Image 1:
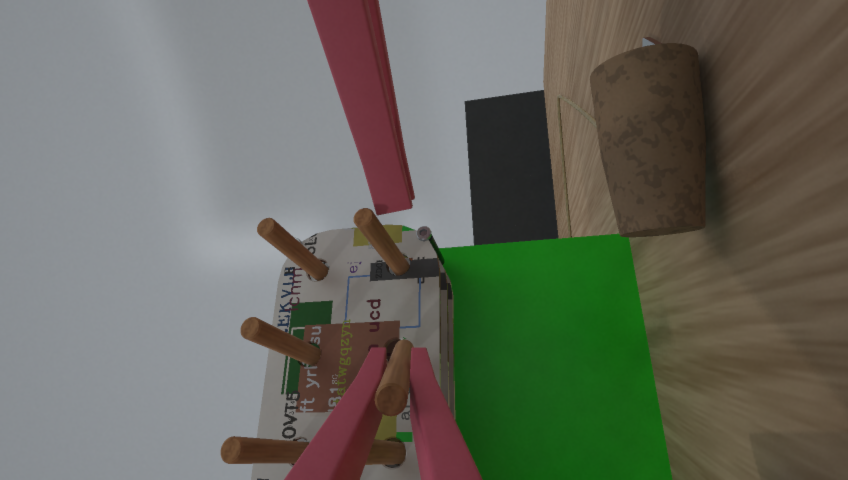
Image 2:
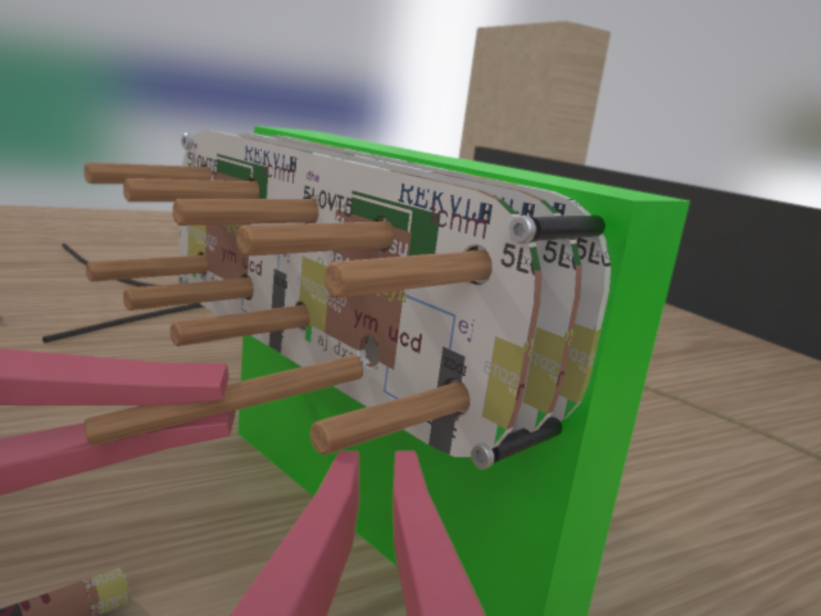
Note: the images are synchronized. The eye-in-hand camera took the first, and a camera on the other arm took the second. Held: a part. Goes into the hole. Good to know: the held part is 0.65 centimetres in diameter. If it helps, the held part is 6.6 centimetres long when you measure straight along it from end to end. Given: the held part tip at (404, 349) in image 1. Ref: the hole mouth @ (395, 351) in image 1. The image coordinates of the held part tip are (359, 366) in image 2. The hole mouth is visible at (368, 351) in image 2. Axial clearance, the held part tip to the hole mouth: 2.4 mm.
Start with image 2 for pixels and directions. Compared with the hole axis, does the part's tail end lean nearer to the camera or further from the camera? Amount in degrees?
further, 23.7°
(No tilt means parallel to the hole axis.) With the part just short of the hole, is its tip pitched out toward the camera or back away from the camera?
Out toward the camera
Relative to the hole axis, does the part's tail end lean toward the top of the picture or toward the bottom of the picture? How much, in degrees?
down, 1.4°
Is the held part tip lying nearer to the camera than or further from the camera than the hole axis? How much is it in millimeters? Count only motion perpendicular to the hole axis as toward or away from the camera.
further, 2 mm
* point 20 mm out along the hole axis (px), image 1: (377, 337)
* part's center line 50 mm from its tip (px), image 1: (395, 382)
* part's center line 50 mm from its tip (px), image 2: (160, 414)
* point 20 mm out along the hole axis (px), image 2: (305, 364)
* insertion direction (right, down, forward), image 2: [0.72, -0.11, 0.68]
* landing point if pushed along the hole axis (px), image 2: (366, 364)
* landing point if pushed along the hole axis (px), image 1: (406, 350)
